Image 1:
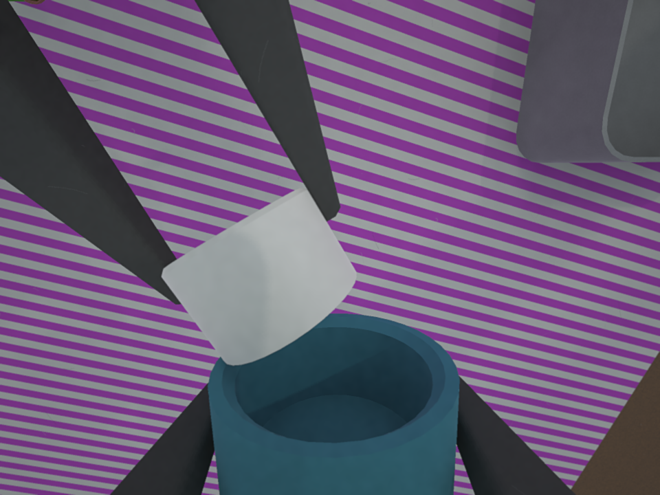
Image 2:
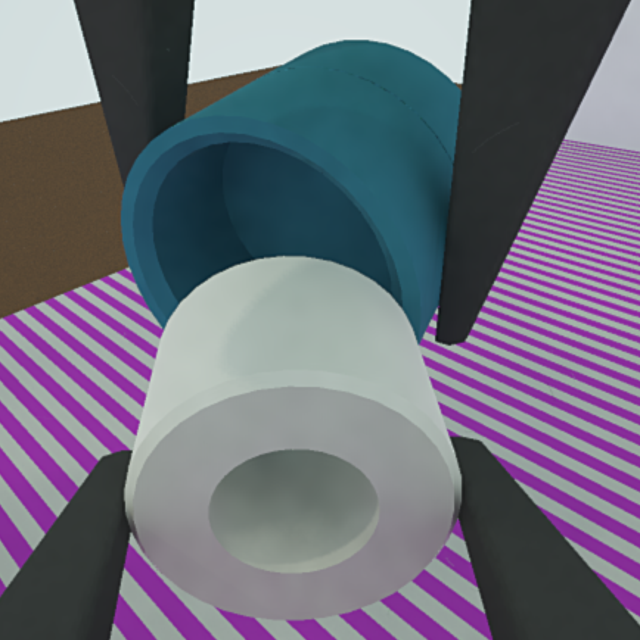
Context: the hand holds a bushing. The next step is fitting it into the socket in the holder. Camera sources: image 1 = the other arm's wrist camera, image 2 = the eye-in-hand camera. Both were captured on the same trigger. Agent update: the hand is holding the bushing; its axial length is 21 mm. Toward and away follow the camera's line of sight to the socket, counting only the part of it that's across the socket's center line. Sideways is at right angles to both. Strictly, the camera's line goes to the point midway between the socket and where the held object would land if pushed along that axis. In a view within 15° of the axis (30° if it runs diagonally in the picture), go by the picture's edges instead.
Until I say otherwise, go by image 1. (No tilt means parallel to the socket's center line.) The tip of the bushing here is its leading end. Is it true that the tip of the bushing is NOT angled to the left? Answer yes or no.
yes

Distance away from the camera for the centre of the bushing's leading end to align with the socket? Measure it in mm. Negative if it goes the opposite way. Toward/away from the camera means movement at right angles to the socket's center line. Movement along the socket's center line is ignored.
-7

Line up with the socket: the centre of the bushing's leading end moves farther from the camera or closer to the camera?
Closer
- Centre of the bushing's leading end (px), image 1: [290, 309]
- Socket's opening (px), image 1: [333, 358]
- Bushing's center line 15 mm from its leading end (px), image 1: [251, 249]
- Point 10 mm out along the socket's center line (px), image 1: [331, 309]
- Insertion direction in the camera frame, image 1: [0.03, 0.98, 0.18]
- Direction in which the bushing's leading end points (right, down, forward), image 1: [0.50, 0.84, 0.19]
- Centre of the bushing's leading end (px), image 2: [288, 370]
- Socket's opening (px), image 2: [254, 276]
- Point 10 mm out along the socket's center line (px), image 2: [214, 318]
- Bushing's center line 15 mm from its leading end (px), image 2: [292, 467]
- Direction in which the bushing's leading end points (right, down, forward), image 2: [-0.02, -0.38, 0.93]
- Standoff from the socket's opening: 8 mm
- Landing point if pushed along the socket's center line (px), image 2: [315, 332]
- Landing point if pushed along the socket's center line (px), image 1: [292, 343]
